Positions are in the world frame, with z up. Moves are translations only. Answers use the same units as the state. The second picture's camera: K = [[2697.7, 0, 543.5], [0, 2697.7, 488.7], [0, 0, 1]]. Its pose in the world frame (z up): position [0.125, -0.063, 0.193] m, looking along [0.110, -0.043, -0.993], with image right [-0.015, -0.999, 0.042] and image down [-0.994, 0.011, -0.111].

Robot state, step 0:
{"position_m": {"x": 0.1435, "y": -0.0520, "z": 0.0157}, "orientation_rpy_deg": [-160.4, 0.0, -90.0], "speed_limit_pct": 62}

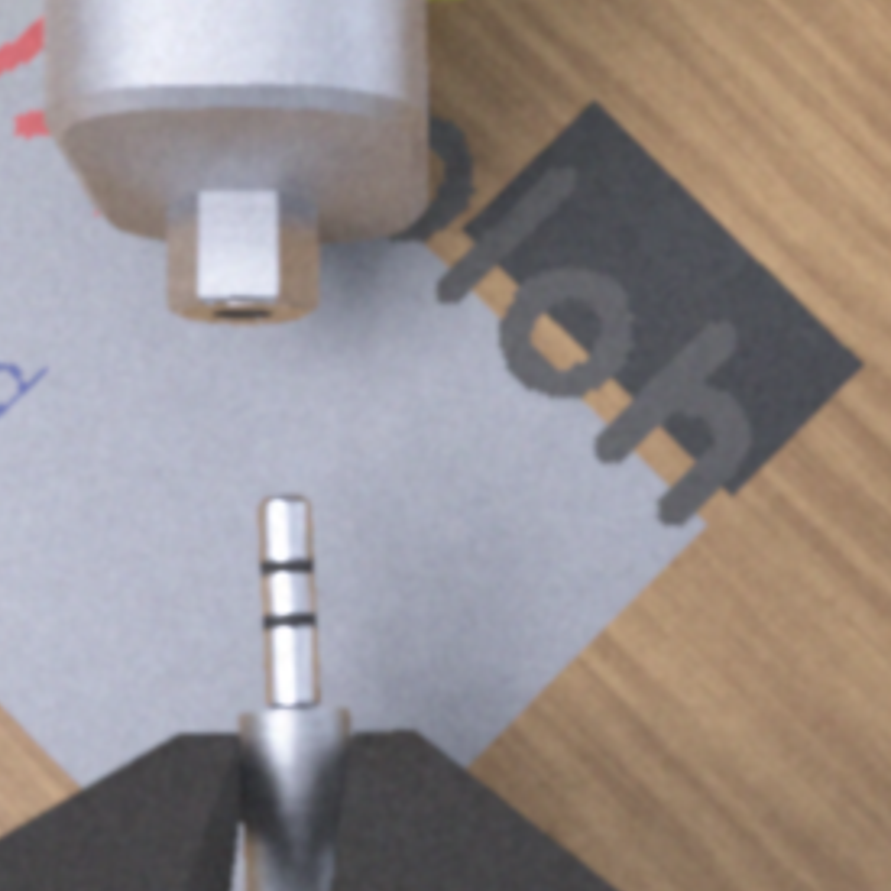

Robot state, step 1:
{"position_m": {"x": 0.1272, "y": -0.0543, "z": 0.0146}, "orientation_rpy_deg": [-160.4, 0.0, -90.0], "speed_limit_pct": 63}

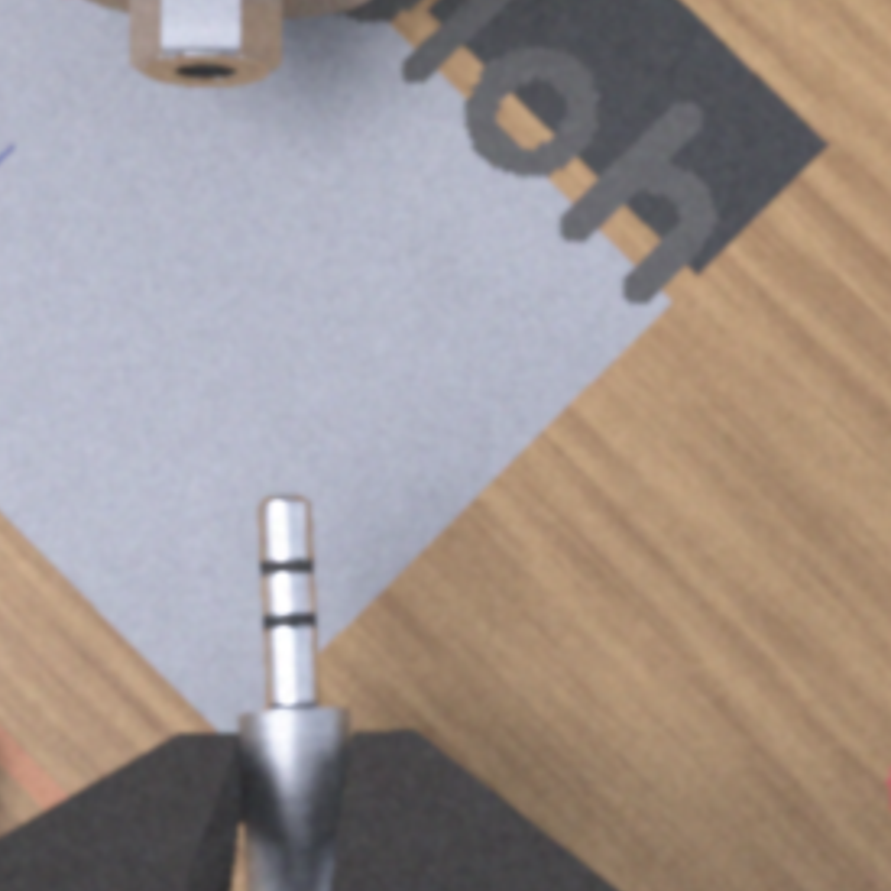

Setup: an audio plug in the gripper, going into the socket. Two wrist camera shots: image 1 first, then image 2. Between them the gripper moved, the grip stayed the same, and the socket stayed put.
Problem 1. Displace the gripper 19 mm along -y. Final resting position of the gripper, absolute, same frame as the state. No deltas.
{"x": 0.1272, "y": -0.0733, "z": 0.0146}
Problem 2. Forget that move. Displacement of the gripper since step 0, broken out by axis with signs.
{"x": -0.0163, "y": -0.0023, "z": -0.0011}
